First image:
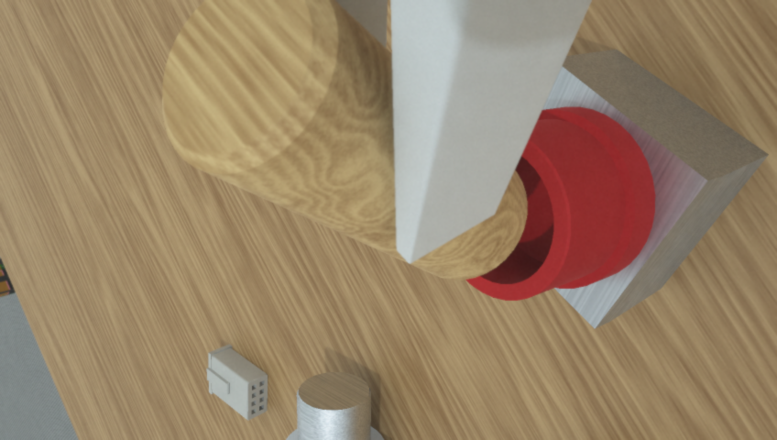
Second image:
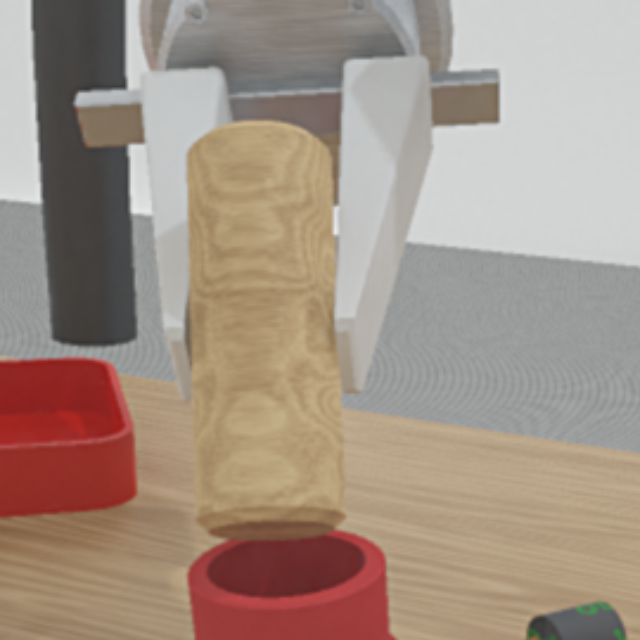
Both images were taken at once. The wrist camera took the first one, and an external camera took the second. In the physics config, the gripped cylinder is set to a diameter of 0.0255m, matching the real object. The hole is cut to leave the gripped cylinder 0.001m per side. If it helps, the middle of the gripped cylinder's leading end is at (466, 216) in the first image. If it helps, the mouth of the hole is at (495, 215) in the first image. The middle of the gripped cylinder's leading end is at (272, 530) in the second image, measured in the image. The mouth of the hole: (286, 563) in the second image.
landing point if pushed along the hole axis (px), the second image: (275, 565)
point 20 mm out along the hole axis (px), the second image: (276, 453)
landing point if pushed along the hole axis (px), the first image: (487, 210)
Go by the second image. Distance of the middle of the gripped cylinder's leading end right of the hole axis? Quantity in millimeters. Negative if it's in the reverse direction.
-2
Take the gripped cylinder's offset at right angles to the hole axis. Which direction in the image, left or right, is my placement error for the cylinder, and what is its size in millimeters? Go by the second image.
Left, 2 mm
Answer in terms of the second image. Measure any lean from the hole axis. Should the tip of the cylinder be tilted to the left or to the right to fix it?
The tip should be tilted to the right.
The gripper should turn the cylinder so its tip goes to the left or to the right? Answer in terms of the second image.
So the tip goes to the right.
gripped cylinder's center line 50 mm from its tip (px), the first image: (322, 120)
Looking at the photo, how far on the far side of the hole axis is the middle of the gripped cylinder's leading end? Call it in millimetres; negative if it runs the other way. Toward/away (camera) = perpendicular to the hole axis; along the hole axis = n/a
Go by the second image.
0
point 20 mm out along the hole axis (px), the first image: (422, 234)
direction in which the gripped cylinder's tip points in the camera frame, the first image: [0.48, 0.25, 0.84]
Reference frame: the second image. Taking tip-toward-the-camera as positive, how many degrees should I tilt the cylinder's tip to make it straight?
-31 degrees
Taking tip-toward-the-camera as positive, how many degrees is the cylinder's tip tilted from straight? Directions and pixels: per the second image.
31 degrees
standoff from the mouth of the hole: 6 mm
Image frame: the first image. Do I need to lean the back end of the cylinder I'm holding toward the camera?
No.
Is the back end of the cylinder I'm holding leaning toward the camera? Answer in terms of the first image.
Yes.
